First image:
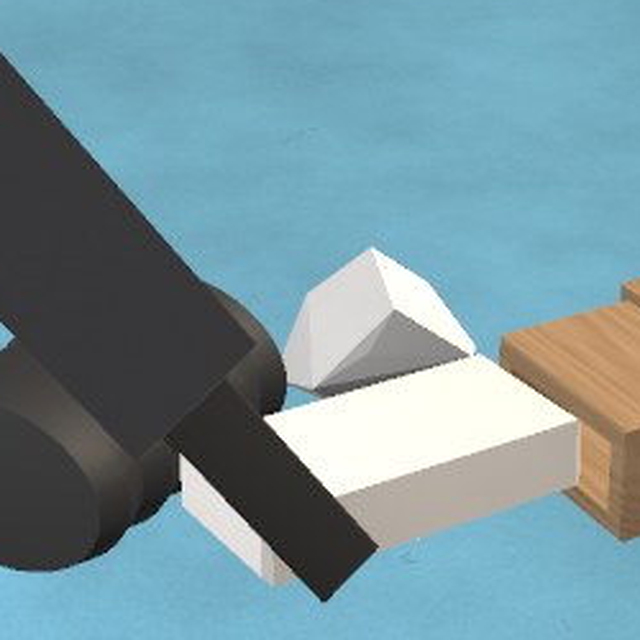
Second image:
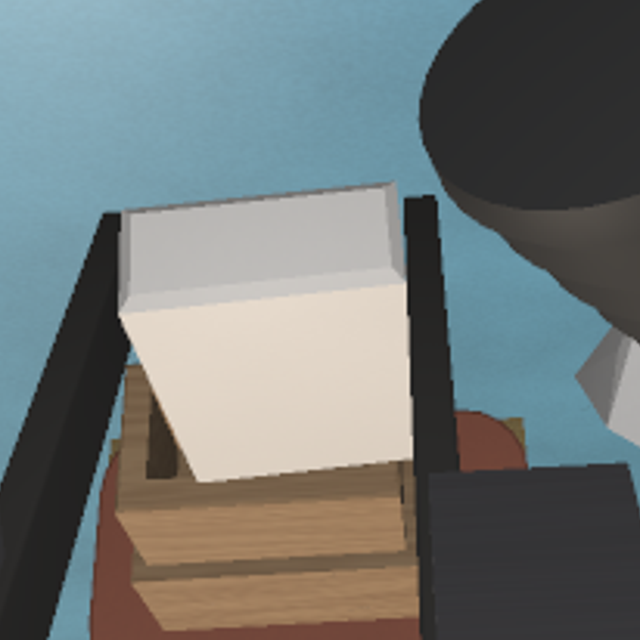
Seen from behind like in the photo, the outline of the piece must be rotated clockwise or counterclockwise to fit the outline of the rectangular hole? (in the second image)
clockwise
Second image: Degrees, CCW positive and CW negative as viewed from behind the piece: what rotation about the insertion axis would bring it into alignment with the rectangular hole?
-3°
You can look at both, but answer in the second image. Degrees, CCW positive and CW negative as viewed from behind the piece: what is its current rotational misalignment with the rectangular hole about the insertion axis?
3°
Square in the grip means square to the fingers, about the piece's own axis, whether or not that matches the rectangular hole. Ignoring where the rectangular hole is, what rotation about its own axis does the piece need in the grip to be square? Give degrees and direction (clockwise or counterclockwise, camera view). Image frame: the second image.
3° clockwise
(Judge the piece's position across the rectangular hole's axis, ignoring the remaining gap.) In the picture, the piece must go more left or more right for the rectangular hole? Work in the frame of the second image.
More left
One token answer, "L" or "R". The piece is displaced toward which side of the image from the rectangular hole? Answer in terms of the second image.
R
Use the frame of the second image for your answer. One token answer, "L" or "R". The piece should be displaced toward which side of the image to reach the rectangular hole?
L
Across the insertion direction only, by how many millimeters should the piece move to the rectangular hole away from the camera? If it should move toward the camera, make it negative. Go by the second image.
+2.2 mm
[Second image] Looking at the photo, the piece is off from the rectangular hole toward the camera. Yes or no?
Yes
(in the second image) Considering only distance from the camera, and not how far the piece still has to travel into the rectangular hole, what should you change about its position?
Move it farther from the camera
